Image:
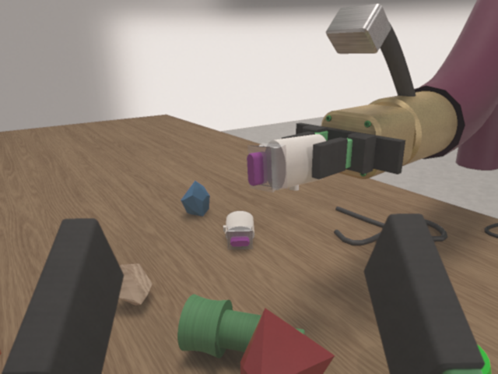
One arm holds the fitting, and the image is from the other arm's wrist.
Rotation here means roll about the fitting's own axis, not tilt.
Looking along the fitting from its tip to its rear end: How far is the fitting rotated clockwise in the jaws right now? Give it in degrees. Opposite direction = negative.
-7
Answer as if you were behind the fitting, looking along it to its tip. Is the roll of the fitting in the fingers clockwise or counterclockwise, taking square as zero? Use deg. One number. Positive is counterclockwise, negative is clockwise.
-7
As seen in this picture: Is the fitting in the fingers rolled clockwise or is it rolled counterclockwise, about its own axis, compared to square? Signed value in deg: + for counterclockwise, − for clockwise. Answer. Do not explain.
7
